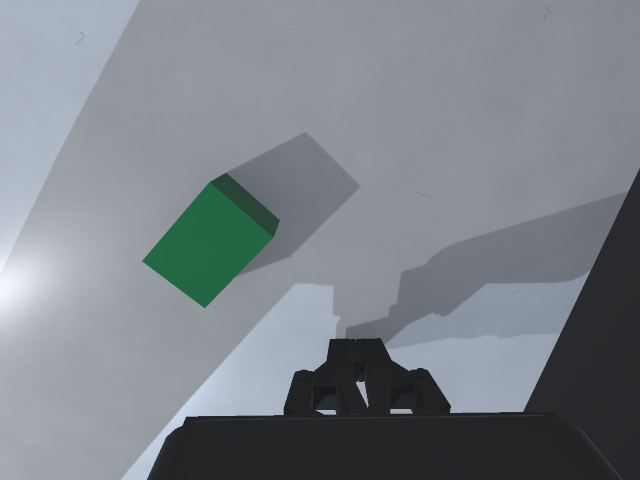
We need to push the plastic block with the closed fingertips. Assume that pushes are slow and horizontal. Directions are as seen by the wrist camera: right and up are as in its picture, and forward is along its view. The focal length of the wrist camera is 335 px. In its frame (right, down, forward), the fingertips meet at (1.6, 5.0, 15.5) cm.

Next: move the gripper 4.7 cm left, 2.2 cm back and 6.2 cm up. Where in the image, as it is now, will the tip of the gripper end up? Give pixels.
(243, 211)

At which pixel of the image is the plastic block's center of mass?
(215, 239)

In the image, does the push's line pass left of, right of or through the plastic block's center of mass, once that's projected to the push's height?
Right of it

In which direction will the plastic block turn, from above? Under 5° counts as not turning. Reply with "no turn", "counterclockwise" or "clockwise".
counterclockwise

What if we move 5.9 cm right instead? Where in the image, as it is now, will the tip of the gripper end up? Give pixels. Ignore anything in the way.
(483, 349)

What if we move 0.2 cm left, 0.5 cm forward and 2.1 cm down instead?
(350, 390)

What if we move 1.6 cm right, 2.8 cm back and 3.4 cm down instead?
(404, 463)

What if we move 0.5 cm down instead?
(355, 360)

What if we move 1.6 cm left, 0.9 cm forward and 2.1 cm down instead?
(319, 386)
